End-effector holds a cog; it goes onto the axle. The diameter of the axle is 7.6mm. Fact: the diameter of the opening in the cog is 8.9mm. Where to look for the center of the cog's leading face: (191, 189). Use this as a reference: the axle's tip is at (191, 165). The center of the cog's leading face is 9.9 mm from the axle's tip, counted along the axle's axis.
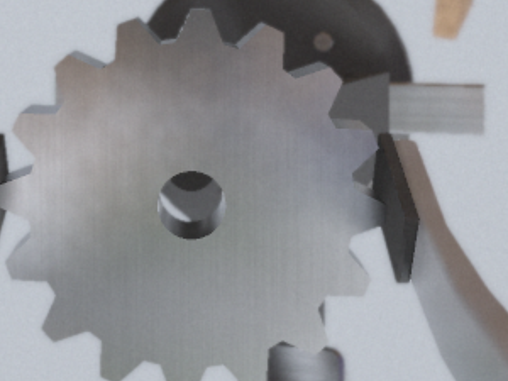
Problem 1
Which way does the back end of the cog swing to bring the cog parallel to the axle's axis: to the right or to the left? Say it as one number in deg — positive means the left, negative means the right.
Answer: 0
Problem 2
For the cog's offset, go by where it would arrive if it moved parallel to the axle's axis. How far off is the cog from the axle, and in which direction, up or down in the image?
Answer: 1.5 mm down
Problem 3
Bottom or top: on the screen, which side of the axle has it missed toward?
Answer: bottom
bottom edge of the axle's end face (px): (191, 191)
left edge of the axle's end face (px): (166, 165)
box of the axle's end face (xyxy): [166, 140, 216, 191]
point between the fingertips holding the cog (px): (191, 162)
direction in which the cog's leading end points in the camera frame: [0.00, -0.01, 1.00]
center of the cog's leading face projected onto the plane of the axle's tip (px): (191, 176)
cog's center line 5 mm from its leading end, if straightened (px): (191, 197)
